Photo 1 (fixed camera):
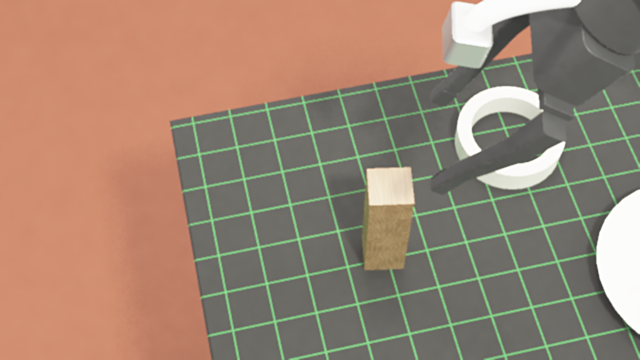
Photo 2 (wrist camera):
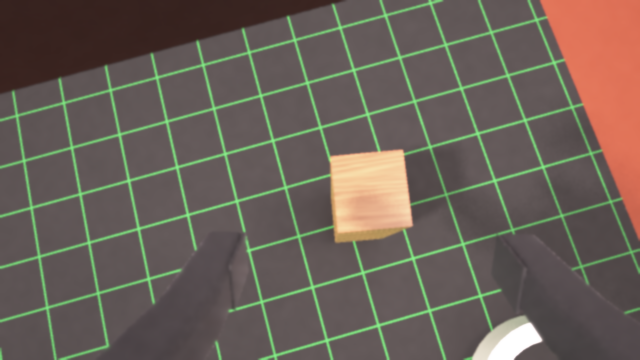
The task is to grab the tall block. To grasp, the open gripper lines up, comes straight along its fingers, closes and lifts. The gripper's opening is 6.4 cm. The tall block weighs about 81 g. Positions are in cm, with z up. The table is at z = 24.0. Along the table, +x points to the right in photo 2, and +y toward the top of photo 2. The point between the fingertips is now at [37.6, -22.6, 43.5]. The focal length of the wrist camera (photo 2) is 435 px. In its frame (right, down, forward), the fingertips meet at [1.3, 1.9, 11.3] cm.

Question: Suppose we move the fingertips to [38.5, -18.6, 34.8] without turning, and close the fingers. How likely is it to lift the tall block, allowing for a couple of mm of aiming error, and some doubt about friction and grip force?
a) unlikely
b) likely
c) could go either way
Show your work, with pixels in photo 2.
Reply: Open fingertips: [302, 169] and [437, 169]
Their height above the table: 10.8 cm
Way in: clear.
The fingers overlap it by 1.4 cm from their tips.
Width at the pads: 3.4 cm
Once gripped, the pads press on it head-on.
Weight: about 81 g
Center of mass: [361, 206]
The pads can hold that.
Answer: b

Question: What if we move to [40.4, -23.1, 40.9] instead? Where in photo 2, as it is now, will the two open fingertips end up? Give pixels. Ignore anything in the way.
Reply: [349, 267] and [553, 270]

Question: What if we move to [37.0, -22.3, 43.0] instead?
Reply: [228, 239] and [461, 241]

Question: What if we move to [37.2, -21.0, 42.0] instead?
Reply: [245, 198] and [457, 199]

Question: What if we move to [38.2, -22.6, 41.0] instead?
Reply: [281, 253] and [483, 255]
